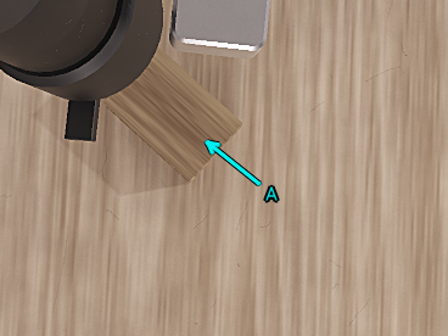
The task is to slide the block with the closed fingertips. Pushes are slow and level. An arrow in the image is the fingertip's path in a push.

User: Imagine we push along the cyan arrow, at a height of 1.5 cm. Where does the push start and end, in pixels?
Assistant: From (258, 183) to (207, 142)

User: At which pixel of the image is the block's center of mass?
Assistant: (173, 115)

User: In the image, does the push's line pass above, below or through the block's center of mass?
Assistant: Through it

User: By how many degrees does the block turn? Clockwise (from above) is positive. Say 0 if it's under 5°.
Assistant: 0
